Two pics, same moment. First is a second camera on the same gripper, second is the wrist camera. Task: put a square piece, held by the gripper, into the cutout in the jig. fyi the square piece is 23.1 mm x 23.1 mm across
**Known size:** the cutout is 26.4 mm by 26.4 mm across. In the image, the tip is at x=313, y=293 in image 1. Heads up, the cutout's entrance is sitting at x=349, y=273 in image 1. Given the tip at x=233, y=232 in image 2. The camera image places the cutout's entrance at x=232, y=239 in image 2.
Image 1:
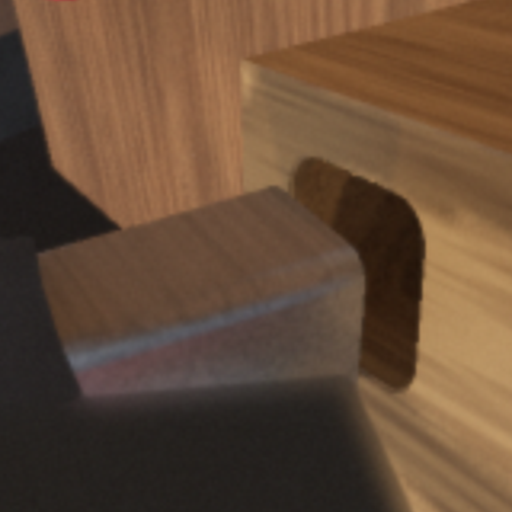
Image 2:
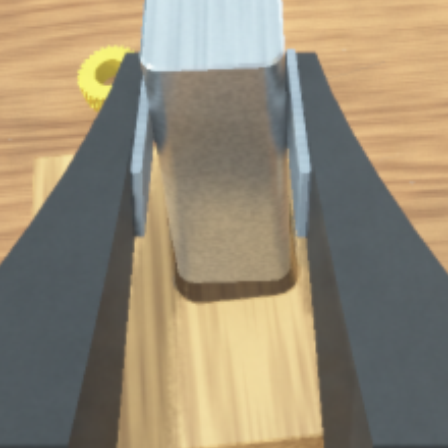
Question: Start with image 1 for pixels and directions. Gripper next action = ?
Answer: Swing the square piece's rear end 6° toward the camera, pivoting on its tip. Turn it 6° counterclockwise, as seen from its rear end. Move the square piece 1.6 mm away from the camera. Then push it straight in.
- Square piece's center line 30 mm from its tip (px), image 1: x=93, y=363
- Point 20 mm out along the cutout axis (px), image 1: x=215, y=317
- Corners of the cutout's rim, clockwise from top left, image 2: x=168, y=191, x=284, y=180, x=302, y=291, x=176, y=304
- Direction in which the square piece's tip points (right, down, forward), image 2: [0.06, 0.73, 0.68]
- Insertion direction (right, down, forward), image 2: [0.02, 0.67, 0.74]
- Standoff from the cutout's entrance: 6.8 mm
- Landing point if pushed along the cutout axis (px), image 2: x=233, y=247
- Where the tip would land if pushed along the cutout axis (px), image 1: x=358, y=278
